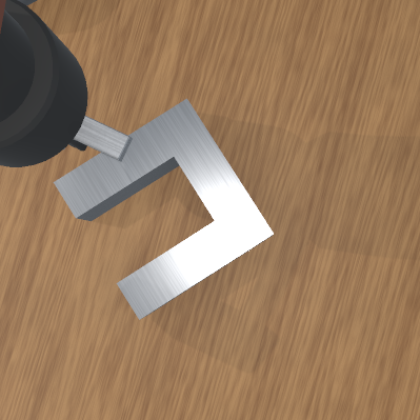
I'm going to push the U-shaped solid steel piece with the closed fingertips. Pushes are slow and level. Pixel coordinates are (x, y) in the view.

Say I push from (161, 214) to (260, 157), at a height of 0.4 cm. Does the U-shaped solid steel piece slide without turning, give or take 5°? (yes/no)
yes
